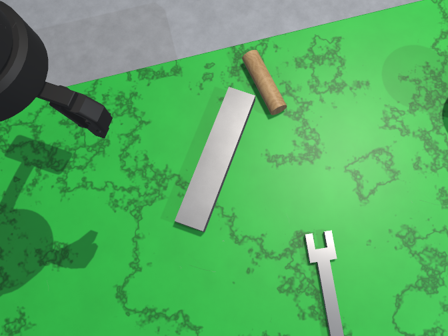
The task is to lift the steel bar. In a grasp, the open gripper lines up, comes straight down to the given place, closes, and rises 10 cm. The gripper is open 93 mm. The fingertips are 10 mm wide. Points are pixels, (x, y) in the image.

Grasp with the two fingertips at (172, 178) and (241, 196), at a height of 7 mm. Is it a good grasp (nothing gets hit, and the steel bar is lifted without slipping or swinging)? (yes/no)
no
